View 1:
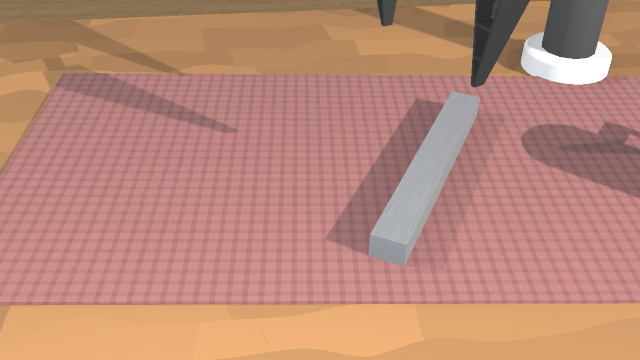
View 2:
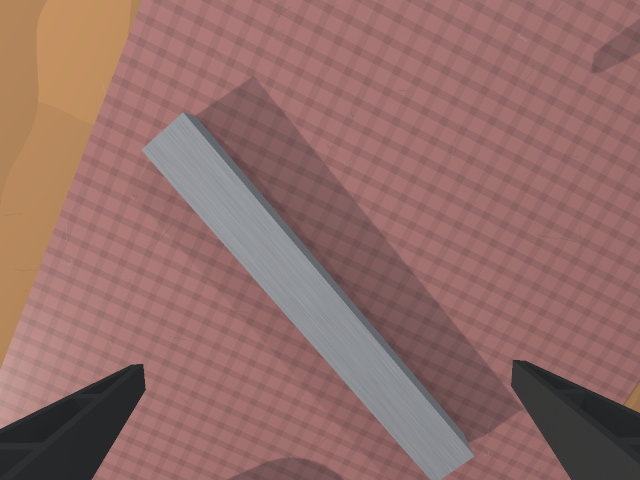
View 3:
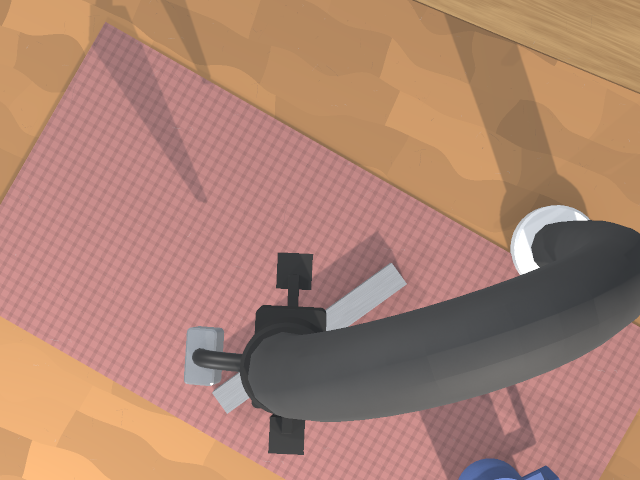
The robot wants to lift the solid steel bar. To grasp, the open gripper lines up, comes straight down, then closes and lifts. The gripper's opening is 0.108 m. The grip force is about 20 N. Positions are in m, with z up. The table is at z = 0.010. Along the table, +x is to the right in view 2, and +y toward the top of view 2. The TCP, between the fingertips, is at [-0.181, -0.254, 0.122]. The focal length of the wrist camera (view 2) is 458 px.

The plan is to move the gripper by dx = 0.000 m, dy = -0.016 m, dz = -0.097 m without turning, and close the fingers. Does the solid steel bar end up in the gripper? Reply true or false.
false

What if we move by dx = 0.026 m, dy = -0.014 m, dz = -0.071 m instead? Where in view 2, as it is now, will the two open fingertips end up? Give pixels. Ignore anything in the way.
[265, 330] and [504, 327]

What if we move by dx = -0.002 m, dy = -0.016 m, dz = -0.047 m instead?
[188, 357] and [457, 354]

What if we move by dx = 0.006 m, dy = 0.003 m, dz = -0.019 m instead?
[184, 340] and [508, 337]

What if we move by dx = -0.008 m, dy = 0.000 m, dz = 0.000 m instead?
[117, 376] and [484, 373]

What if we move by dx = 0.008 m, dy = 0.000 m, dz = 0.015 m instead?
[152, 403] and [564, 399]

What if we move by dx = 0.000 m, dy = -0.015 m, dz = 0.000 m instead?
[147, 422] and [507, 419]
